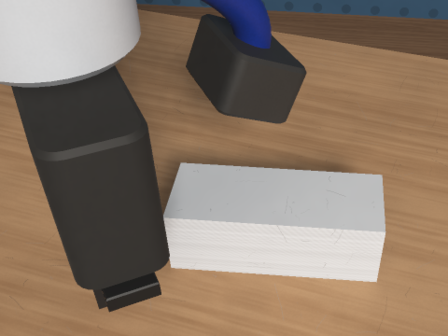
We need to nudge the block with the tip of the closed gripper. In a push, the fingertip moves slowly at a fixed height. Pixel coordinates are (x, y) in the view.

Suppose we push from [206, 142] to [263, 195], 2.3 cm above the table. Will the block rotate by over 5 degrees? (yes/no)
yes
